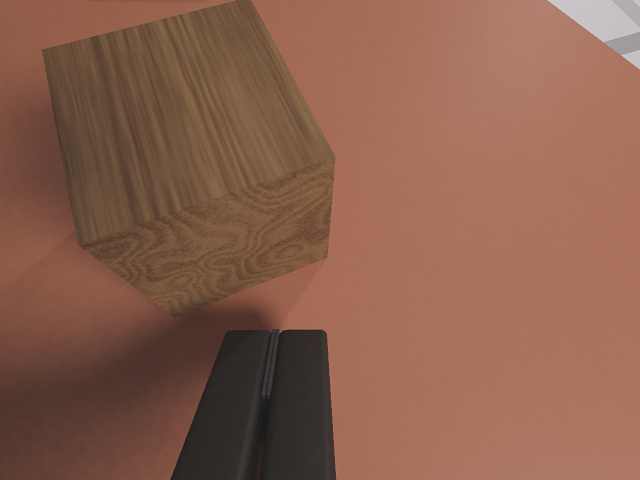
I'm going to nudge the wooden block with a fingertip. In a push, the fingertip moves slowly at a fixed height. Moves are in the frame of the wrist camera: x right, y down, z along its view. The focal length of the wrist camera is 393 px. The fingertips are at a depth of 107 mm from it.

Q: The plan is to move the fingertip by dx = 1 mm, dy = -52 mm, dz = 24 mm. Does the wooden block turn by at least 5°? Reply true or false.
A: true

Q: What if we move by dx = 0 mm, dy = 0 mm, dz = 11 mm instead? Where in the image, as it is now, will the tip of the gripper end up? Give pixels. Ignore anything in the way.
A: (280, 344)

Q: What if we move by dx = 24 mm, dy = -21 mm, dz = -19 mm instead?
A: (375, 286)
